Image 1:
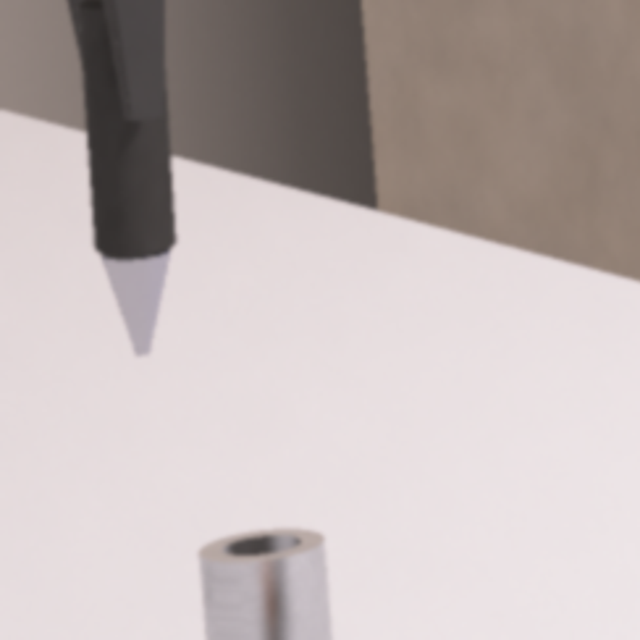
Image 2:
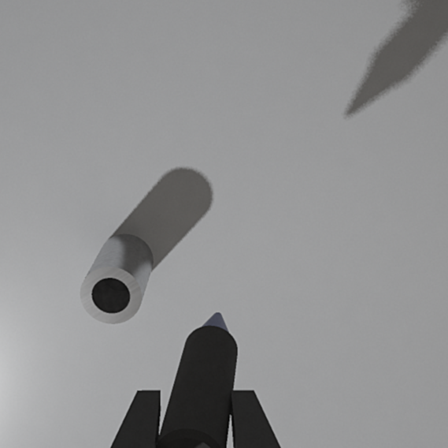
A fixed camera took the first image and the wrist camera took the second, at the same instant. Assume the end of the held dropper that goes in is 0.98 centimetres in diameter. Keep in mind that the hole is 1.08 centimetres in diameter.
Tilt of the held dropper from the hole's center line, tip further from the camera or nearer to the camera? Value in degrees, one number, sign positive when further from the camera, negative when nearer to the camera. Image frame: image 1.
4

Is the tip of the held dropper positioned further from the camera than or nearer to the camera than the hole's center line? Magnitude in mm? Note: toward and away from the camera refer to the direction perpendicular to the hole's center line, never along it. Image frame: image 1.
Further, 27.1 mm

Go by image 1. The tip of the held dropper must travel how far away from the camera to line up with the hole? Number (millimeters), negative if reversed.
-27.1

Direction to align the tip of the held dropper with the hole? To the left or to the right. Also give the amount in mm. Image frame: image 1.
Right, 14.0 mm

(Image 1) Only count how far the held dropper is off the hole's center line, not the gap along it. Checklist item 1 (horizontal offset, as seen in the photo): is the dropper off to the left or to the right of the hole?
Left

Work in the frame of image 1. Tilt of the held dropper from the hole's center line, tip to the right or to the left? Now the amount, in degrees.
Left, 1 deg
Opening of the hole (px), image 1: (261, 545)
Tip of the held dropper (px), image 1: (142, 354)
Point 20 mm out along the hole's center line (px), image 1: (250, 405)
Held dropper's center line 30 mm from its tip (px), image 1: (129, 151)
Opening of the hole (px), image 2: (110, 295)
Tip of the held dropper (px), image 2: (217, 315)
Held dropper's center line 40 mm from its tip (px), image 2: (197, 415)
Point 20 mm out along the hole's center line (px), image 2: (96, 329)
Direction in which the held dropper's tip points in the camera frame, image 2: [0.11, -0.29, 0.95]
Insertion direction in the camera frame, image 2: [0.04, -0.29, 0.96]
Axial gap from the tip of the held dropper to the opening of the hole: 23.3 mm
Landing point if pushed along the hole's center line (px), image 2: (219, 277)
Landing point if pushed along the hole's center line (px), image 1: (156, 511)
